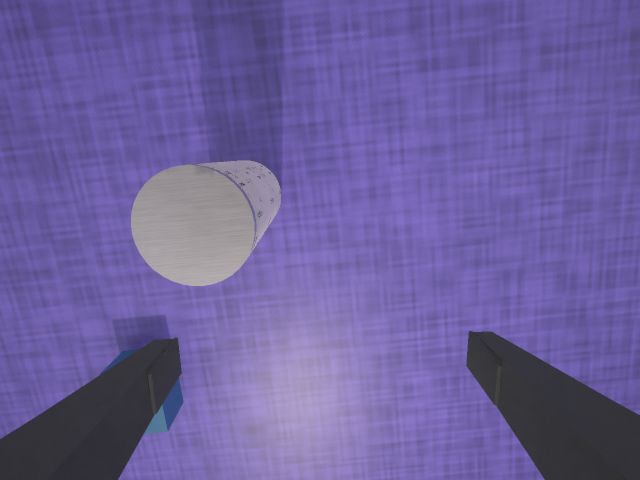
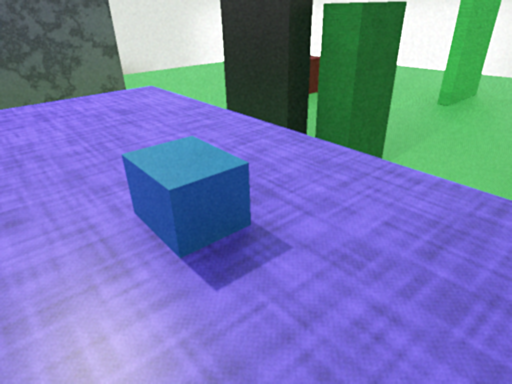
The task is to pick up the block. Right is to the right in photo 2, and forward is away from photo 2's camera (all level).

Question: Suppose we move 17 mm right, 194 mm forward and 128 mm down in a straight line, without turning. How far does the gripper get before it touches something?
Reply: All the way
